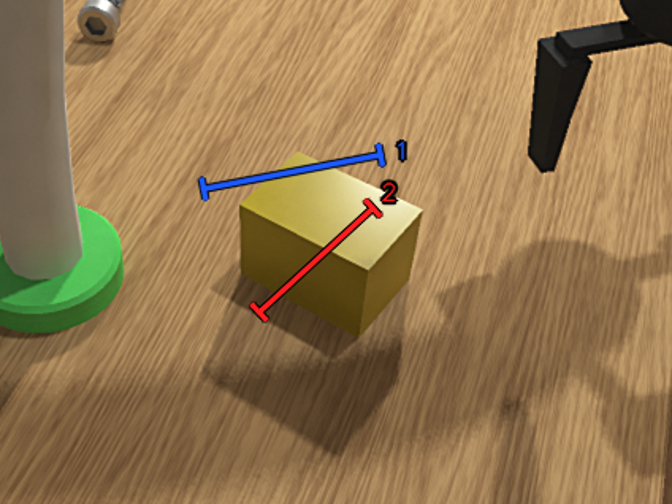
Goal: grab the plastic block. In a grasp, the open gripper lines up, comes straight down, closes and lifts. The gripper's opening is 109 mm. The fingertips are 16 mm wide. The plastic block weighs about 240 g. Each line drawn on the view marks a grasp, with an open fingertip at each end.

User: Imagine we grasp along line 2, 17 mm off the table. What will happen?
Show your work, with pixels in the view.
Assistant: Open fingertips: [259, 312] and [372, 208]
Way in: clear.
The fingers overlap it by 39 mm from their tips.
Width at the pads: 57 mm
Once gripped, the pads press on it head-on.
Weight: about 240 g
Center of mass: [327, 243], 3 mm horizontally from the middle of where it's gripped
The pads can hold that.
Answer: It's held firmly, and lifts cleanly.
